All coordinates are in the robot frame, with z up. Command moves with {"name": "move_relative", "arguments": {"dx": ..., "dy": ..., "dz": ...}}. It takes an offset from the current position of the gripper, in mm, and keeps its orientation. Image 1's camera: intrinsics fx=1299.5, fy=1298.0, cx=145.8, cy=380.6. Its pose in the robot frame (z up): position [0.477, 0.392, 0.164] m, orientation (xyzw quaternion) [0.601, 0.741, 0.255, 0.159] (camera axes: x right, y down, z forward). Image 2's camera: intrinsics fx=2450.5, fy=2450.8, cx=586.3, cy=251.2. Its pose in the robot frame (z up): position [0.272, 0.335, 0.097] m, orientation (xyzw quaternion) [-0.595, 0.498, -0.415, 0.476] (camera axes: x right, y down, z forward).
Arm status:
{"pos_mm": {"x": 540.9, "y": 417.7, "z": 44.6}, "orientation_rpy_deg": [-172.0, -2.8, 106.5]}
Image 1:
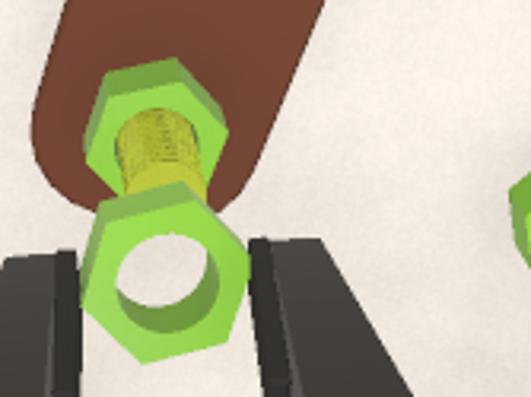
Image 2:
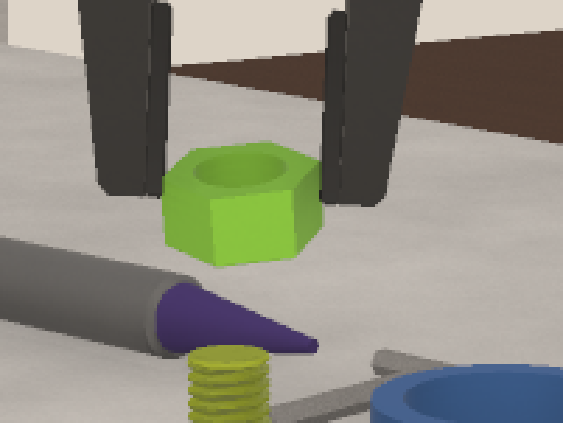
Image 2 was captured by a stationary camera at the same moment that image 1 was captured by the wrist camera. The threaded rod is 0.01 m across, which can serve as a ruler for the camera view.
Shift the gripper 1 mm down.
{"name": "move_relative", "arguments": {"dx": 0.0, "dy": 0.0, "dz": -1.0}}
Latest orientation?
[-172.0, -2.8, 106.5]
